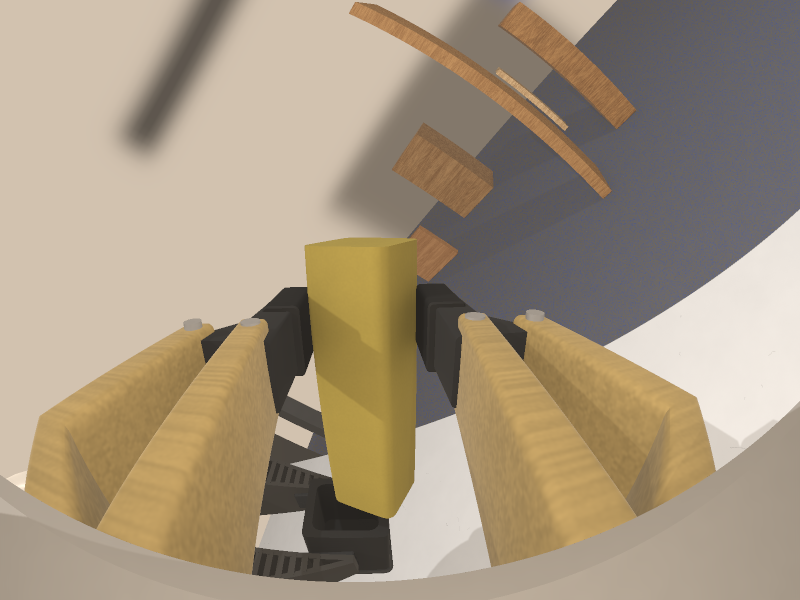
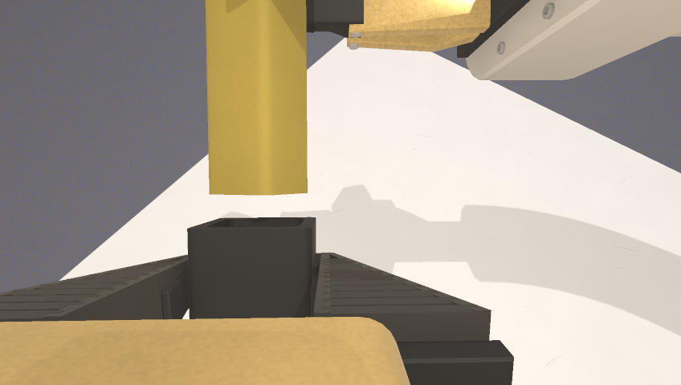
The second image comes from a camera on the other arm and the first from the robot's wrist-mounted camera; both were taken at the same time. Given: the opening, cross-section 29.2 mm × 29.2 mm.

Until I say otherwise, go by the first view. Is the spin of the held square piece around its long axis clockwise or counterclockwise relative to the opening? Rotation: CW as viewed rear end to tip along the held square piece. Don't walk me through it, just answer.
clockwise
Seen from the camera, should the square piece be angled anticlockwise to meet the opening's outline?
Yes
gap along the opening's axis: 9.5 mm
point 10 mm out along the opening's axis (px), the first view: (343, 492)
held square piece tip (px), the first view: (376, 488)
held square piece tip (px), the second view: (260, 193)
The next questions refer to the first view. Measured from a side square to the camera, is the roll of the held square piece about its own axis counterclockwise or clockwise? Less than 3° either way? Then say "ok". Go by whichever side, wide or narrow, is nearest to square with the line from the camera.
clockwise
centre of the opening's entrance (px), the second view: (259, 222)
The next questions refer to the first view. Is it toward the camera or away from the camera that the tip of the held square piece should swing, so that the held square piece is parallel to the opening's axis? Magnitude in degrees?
0°
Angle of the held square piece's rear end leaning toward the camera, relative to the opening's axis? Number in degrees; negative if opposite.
0
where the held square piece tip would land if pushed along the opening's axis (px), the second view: (260, 218)
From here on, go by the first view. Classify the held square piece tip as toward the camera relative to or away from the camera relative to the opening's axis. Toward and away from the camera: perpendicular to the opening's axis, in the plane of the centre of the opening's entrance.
away
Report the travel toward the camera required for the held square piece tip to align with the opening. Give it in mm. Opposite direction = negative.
1.3
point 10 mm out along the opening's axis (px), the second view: (259, 193)
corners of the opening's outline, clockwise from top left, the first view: (317, 483), (376, 483), (379, 529), (311, 529)
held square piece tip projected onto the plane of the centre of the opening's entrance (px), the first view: (376, 501)
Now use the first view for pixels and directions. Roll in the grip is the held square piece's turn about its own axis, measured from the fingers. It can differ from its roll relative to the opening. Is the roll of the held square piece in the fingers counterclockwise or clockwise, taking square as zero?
clockwise
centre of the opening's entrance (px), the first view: (345, 506)
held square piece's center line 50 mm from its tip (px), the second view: (258, 59)
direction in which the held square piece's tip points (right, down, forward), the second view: [0.00, 1.00, 0.05]
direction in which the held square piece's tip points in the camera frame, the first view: [0.02, 0.97, 0.25]
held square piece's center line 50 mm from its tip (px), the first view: (369, 397)
